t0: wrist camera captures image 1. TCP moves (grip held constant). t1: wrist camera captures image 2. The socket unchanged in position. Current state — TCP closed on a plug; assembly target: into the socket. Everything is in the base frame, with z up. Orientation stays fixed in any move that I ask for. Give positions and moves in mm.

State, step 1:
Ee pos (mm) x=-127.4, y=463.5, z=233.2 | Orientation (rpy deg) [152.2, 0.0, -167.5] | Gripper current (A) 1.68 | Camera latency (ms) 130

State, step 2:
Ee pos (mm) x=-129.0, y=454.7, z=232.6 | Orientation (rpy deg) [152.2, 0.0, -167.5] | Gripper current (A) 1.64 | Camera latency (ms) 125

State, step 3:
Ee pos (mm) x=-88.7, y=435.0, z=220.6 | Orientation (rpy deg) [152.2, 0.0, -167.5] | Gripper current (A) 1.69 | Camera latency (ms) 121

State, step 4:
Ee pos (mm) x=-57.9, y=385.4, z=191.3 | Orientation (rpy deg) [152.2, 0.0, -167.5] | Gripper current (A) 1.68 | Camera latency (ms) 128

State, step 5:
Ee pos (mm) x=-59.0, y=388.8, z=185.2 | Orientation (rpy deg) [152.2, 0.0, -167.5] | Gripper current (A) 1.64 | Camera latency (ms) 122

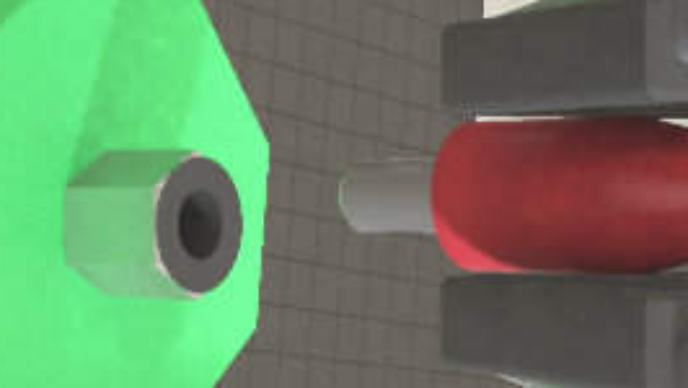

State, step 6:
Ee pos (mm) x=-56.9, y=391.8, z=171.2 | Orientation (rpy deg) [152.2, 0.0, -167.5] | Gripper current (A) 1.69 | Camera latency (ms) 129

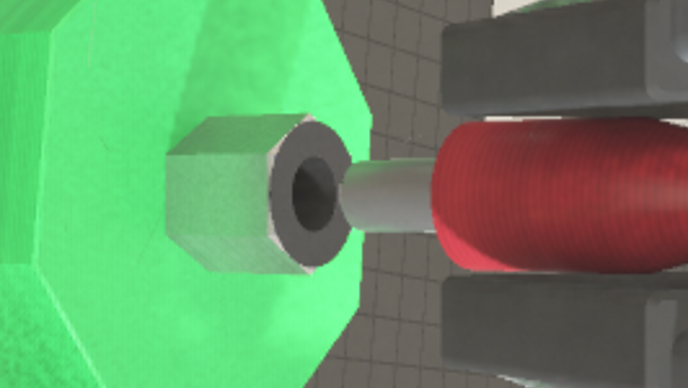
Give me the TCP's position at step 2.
x=-129.0, y=454.7, z=232.6

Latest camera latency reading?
129 ms

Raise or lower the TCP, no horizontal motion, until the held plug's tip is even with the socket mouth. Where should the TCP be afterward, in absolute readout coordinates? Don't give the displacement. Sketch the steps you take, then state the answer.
Now at x=-56.9, y=391.8, z=171.2
Move by x=0.0, y=0.0, z=-7.4
x: -56.9 + 0.0 = -56.9
y: 391.8 + 0.0 = 391.8
z: 171.2 - 7.4 = 163.8
=> x=-56.9, y=391.8, z=163.8
